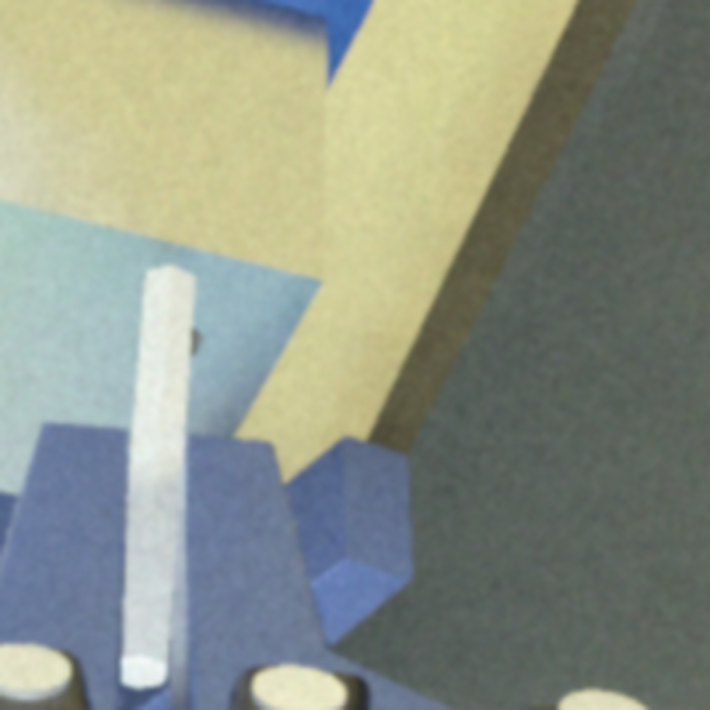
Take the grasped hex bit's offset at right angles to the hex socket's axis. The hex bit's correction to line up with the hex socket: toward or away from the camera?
Away
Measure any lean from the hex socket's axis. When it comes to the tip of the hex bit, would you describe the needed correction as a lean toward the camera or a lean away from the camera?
Away
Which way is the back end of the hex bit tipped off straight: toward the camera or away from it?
The back end is tipped away from the camera.
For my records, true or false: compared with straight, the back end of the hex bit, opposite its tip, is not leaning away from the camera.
False
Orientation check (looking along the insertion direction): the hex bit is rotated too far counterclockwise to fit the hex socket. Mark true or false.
True
